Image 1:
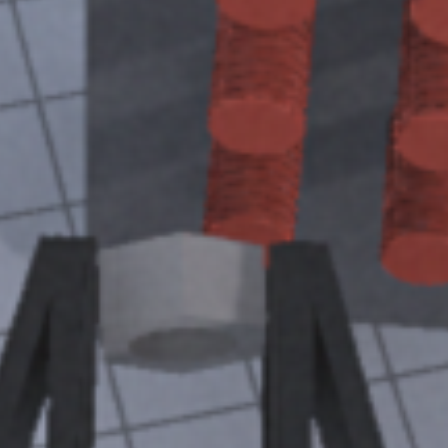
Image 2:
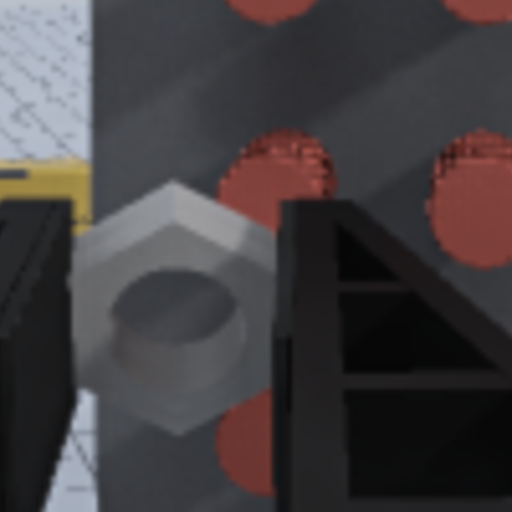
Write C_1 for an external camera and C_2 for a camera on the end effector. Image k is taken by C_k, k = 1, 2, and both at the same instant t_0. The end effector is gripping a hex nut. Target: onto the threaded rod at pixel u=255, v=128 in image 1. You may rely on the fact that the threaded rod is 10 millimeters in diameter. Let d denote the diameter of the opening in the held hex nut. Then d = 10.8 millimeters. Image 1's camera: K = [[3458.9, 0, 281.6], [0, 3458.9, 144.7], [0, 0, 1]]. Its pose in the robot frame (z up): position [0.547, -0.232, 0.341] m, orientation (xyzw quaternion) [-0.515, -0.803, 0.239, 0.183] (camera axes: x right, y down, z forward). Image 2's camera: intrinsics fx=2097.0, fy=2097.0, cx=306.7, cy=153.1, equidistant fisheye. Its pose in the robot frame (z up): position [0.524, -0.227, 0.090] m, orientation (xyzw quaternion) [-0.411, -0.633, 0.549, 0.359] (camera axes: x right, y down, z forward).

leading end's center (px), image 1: [179, 263]
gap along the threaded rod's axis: 14.2 mm
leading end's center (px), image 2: [175, 285]
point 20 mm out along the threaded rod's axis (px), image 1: [238, 297]
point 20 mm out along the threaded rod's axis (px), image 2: [243, 253]
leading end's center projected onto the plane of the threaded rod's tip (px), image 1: [192, 145]
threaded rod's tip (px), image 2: [268, 211]

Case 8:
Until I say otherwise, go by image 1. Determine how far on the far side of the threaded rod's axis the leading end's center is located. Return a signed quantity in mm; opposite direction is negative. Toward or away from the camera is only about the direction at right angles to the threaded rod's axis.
4.0

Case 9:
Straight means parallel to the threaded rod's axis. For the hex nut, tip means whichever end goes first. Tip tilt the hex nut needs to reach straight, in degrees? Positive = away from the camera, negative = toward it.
+13°

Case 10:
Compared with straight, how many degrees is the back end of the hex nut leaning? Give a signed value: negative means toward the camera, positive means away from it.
+13°

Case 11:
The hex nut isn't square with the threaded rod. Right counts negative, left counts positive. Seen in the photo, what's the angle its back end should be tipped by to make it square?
8°

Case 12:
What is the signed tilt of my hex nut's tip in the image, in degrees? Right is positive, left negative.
-8°
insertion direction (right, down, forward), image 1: [0.08, -0.82, 0.57]
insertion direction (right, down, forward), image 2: [0.08, -0.14, 0.99]
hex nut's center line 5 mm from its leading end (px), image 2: [175, 312]

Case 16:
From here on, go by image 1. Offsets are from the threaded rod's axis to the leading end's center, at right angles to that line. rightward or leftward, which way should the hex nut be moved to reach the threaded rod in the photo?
rightward

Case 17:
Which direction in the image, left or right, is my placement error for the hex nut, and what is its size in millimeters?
Left, 6.1 mm
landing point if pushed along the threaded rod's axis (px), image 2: [198, 252]

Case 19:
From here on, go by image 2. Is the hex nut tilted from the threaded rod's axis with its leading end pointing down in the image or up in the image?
up

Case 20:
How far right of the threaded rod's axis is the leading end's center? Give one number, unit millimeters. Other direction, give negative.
-6.2

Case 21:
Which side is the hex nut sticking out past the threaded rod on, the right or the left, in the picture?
left

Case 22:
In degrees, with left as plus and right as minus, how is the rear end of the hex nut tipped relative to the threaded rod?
-8°
